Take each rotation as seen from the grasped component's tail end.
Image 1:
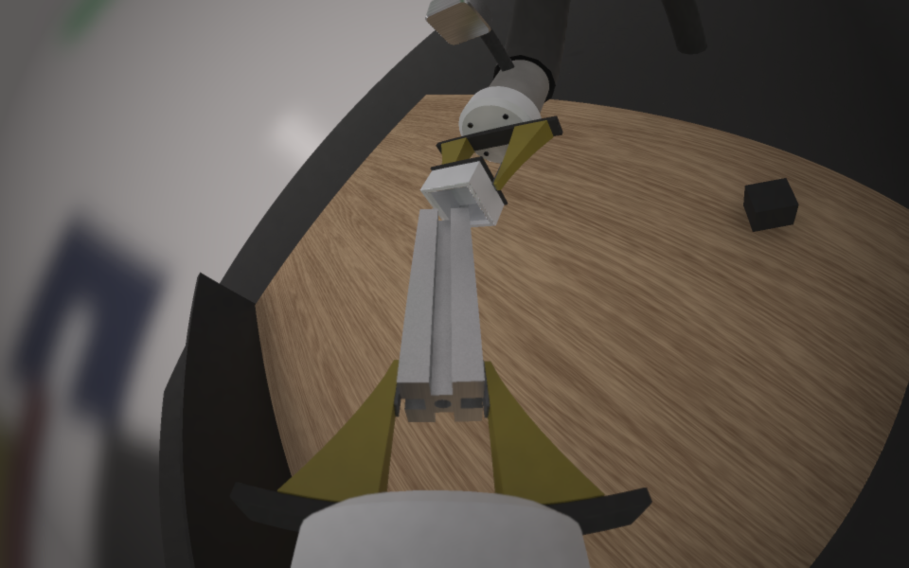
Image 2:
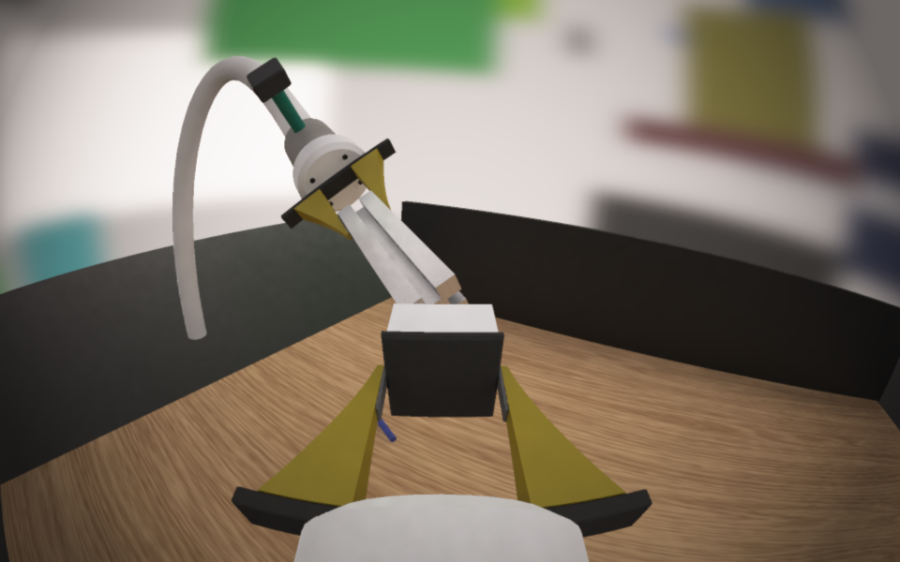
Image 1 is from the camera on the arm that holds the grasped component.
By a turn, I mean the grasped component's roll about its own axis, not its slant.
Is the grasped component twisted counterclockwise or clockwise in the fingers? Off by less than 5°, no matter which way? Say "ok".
ok
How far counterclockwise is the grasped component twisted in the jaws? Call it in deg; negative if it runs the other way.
4
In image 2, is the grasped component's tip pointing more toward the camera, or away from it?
Toward
